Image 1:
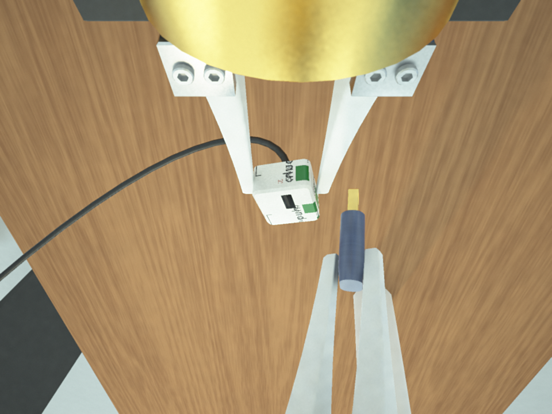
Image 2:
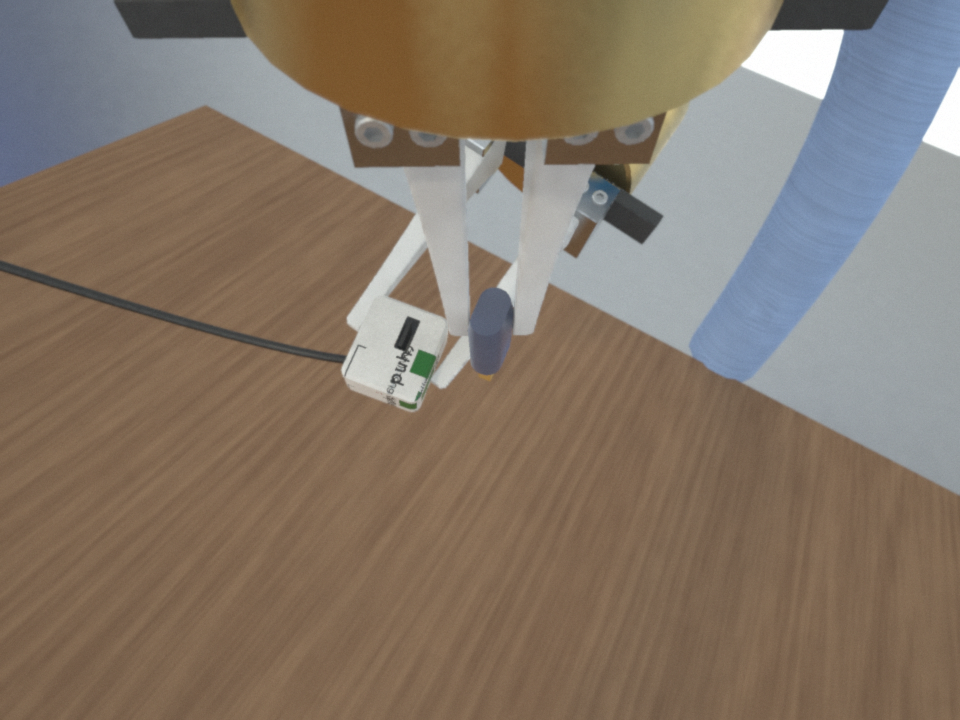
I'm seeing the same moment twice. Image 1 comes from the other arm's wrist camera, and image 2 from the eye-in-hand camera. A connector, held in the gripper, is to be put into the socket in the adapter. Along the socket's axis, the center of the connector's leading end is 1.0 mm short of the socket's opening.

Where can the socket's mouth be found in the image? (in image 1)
[288, 201]
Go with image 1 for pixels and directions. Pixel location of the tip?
[353, 195]
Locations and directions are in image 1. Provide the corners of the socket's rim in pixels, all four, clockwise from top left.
[280, 195], [291, 194], [296, 208], [286, 209]
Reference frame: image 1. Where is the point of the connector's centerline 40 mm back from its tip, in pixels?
[351, 280]
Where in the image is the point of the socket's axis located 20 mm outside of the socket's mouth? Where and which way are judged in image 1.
[288, 239]
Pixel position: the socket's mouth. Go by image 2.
[407, 334]
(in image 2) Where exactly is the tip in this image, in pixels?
[490, 363]
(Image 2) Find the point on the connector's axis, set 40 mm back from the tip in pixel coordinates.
[490, 314]
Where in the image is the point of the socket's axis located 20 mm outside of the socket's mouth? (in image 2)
[406, 311]
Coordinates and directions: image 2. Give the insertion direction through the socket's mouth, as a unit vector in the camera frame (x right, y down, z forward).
[-0.10, 0.31, 0.95]
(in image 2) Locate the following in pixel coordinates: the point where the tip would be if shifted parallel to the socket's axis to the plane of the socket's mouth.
[490, 364]
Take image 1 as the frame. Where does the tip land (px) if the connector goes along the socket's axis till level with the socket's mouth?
[353, 194]
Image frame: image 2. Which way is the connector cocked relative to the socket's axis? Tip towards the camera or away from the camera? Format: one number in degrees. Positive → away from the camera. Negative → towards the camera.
-1.4
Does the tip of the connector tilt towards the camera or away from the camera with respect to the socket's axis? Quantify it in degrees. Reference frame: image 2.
towards, 1.4°
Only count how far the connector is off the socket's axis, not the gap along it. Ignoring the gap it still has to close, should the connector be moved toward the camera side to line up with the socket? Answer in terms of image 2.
No
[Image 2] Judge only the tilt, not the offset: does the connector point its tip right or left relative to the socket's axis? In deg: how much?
right, 7.1°
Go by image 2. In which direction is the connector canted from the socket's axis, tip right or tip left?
right
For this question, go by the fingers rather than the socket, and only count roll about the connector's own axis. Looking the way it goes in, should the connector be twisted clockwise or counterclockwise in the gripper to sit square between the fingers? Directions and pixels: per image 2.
It should be twisted counterclockwise in the gripper.
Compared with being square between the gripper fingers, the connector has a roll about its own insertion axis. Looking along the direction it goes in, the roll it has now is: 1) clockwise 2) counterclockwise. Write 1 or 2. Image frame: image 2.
1
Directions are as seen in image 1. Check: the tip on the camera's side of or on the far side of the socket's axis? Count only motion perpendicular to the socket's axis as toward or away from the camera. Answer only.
camera's side
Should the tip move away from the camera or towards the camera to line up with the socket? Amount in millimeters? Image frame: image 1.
away, 3.2 mm
